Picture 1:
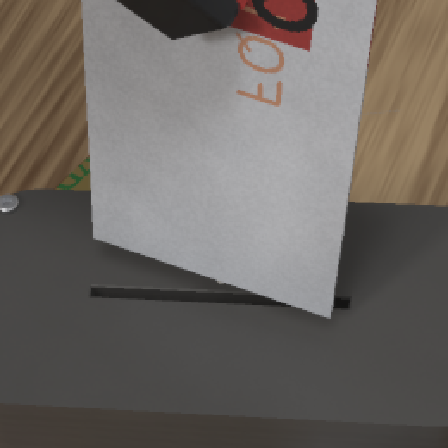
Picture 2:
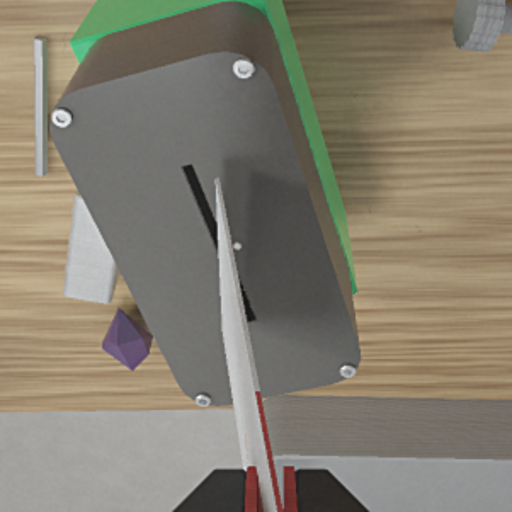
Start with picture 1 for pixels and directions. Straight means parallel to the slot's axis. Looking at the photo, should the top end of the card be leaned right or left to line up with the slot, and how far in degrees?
Left, 8°
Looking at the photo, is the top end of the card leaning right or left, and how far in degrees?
Right, 8°
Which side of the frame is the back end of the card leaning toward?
Right
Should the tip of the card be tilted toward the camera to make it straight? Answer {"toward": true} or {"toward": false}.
{"toward": false}
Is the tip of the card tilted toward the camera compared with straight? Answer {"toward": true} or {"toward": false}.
{"toward": true}
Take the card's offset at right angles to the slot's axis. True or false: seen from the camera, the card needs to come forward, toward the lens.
True
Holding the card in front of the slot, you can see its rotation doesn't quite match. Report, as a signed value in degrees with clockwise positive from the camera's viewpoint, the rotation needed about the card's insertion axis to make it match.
-16 degrees
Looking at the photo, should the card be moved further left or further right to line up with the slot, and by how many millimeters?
Further right, 1.1 mm
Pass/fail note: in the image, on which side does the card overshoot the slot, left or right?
Left
